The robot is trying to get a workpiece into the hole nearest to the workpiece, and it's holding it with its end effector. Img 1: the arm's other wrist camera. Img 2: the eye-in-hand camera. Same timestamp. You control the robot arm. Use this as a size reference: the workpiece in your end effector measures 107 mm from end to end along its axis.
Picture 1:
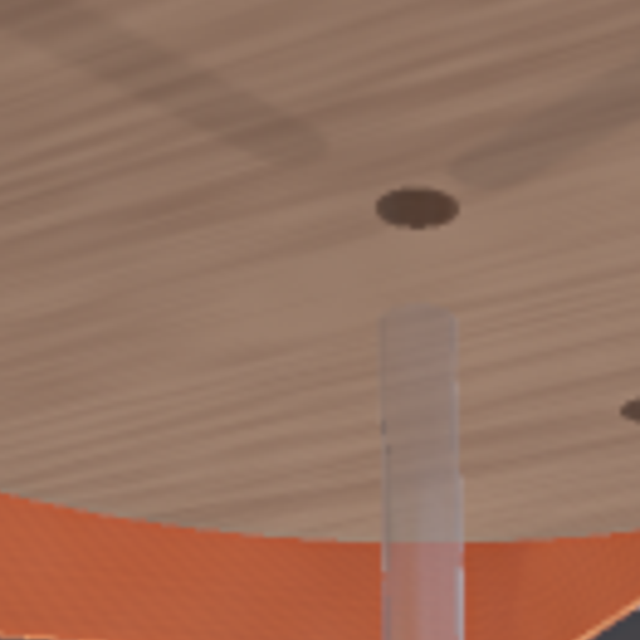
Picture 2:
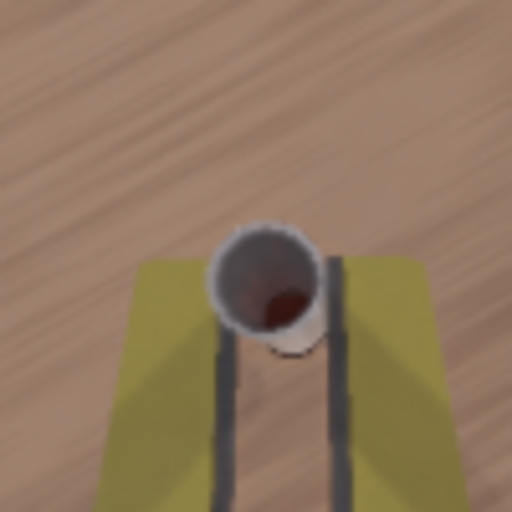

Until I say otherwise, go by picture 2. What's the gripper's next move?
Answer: It's lined up and straight, so guide it straight in.
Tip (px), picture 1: (417, 320)
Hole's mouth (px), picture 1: (417, 208)
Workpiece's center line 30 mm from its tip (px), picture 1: (423, 618)
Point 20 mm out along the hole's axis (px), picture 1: (418, 399)
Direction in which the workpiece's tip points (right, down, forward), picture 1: [-0.04, -0.97, 0.24]
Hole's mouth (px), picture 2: (292, 323)
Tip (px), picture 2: (292, 319)
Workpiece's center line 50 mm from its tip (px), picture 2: (284, 306)
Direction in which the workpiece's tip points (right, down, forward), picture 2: [-0.04, 0.12, 0.99]
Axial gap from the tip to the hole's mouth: 12 mm
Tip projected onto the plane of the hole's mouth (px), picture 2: (292, 322)
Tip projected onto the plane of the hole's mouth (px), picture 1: (416, 209)

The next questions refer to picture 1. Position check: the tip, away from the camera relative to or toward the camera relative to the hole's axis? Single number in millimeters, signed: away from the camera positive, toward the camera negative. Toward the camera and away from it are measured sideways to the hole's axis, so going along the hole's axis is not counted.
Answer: 0
